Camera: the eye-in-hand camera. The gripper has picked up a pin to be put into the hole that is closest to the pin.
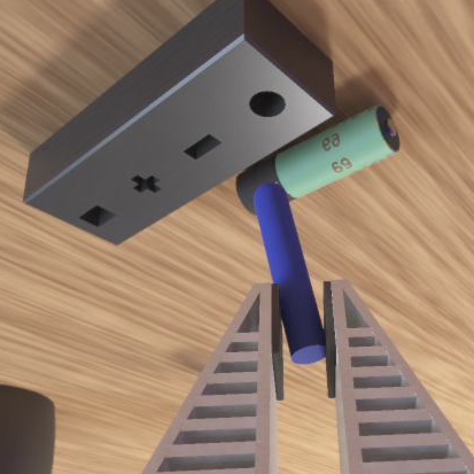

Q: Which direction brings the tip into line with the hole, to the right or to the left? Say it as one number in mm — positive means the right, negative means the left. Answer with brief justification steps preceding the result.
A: Tip at (267, 187), hole at (267, 104)
Gap along the axis ≈ 24.4 mm
Pushed straight in, it lands at (265, 103)
Its miss has a component of 1.8 px to the left
Scale that way ≈ 4.16 px/mm
Offset = 1.8 / 4.16 = 0.4 mm
Answer: 0.4

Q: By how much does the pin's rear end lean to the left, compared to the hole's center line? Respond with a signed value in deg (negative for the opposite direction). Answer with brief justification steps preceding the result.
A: Tip at (267, 187)
30 mm back along its center line: (295, 297)
If it were straight, that would be at (270, 305)
The difference has a component of 25.6 px to the right
At about 4.84 px/mm, that's 25.6 / 4.84 = 5.3 mm
Its rear end leans asin(5.3 / 30) = 10° that way, so its tip points to the left
Answer: -10

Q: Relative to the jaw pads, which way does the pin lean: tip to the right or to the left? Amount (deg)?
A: left, 10°

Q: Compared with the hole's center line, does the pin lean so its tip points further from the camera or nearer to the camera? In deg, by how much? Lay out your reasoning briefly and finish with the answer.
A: If it were straight, the pin would be seen about 53° from end-on
It's seen about 49° from end-on
Its rear end leans 53 - 49 = 4° nearer to the camera, so its tip points further from the camera
Answer: further, 4°

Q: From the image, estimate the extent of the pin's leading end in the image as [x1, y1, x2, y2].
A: [259, 181, 275, 192]

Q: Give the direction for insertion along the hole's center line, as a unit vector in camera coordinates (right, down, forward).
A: [-0.05, -0.91, 0.40]
